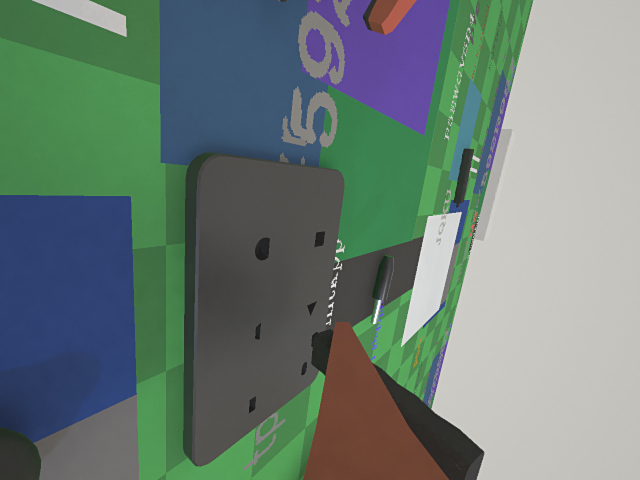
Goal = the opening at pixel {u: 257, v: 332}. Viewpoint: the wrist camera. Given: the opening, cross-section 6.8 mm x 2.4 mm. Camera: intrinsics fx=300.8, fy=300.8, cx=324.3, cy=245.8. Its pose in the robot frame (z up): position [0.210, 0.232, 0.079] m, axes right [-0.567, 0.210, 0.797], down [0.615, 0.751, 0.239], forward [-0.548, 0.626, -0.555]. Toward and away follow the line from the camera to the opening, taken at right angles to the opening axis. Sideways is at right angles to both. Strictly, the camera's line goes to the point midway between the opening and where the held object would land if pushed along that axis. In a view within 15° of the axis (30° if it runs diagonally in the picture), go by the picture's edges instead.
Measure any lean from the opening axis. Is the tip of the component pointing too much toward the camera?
No

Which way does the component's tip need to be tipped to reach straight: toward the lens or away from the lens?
Toward the lens, by 12°.

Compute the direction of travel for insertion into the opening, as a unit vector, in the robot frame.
[0.00, 0.00, -1.00]

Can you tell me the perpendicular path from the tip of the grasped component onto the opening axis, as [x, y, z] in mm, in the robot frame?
[9.5, -5.5, 0.0]

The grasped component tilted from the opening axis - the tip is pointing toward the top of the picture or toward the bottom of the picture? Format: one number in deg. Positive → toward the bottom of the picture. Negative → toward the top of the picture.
-10

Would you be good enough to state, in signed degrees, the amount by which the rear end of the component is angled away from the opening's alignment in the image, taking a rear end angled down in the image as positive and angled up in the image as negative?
+10°

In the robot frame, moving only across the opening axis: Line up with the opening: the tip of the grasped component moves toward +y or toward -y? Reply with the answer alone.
-y

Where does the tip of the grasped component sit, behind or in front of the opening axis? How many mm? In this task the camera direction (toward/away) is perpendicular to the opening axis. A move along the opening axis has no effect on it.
behind, 8 mm

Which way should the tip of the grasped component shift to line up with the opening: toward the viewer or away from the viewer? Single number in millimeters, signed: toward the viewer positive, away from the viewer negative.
8
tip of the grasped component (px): (313, 339)
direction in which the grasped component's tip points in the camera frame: [-0.60, -0.27, 0.75]
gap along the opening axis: 17 mm
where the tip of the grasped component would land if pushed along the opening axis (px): (279, 321)
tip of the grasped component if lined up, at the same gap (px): (293, 353)
